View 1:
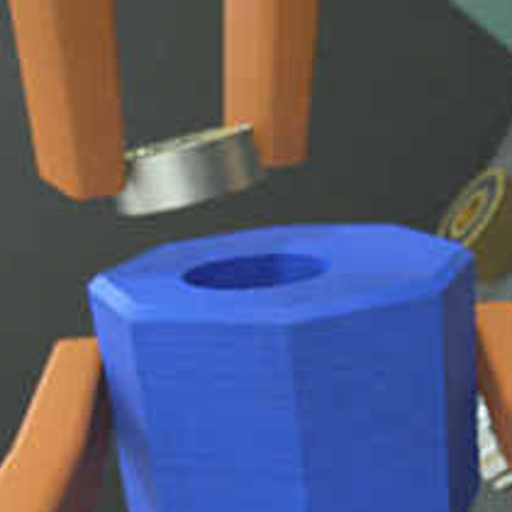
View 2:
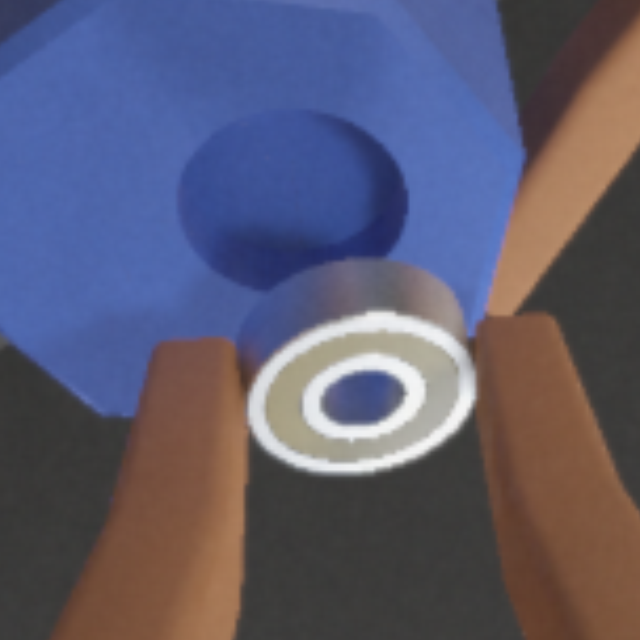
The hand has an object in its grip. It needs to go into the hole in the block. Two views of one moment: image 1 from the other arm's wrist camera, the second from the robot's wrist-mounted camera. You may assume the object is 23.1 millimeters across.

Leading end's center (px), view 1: (193, 193)
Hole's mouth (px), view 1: (257, 270)
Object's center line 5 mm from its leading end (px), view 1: (183, 160)
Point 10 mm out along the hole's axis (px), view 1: (249, 205)
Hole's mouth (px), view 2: (293, 206)
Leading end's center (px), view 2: (350, 341)
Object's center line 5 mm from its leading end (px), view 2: (359, 378)
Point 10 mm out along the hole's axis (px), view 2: (295, 269)
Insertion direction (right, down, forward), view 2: [-0.10, -0.73, 0.68]
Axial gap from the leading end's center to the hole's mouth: 11.8 mm
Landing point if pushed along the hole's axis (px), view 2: (345, 267)
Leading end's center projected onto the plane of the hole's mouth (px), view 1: (203, 269)

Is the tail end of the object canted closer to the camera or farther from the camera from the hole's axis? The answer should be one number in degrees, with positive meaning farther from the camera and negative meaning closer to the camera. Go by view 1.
2

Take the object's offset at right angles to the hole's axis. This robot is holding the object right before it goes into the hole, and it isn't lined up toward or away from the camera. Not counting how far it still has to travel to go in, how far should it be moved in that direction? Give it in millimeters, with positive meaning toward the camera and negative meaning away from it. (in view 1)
+4.7 mm

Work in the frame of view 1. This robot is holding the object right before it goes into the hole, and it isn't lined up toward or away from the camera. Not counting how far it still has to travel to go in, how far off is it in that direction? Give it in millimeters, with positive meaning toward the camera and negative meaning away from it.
-4.7 mm

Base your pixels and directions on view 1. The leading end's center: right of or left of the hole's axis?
Left

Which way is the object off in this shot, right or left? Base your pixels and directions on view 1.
It's off to the left.

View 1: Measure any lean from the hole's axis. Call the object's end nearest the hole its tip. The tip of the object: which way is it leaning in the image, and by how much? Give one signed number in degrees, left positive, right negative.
-9°

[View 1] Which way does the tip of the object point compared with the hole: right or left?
Right
